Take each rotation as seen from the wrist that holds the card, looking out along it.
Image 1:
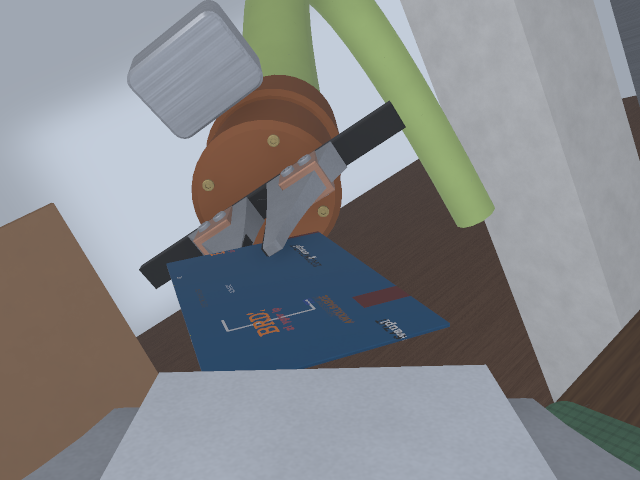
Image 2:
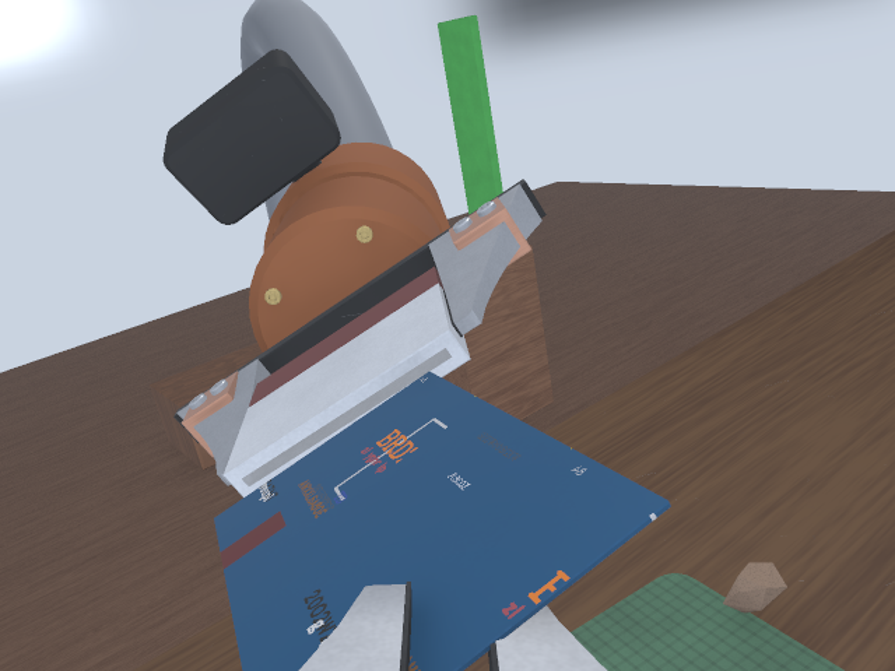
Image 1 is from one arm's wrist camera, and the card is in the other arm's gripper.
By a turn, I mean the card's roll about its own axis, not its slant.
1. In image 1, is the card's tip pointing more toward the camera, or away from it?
toward

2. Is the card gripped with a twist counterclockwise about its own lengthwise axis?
yes
